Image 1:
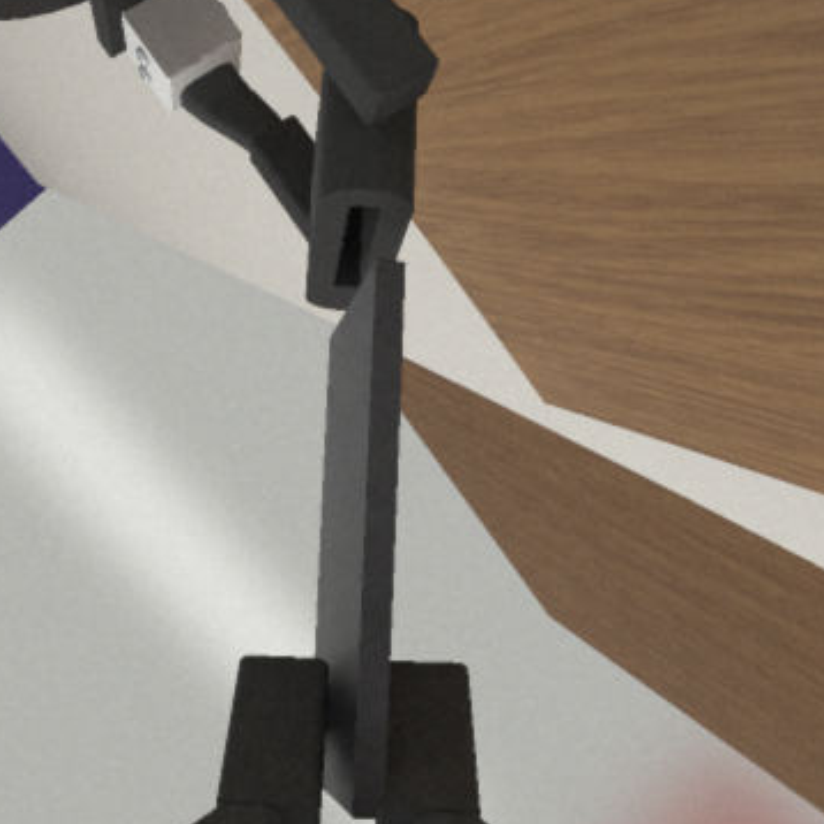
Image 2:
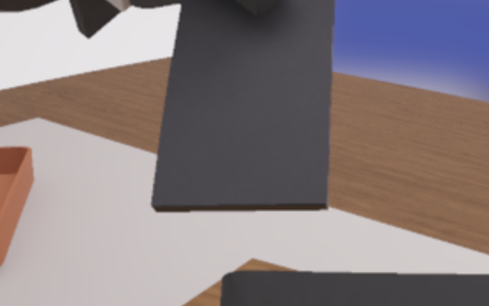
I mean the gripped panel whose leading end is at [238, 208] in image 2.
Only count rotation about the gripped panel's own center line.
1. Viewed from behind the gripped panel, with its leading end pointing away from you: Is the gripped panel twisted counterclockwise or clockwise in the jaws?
clockwise
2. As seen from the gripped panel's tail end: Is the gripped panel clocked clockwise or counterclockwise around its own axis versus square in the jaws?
clockwise
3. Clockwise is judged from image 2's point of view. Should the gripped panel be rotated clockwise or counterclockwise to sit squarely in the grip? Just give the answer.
clockwise
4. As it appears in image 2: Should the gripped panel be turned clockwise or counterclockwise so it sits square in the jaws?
clockwise
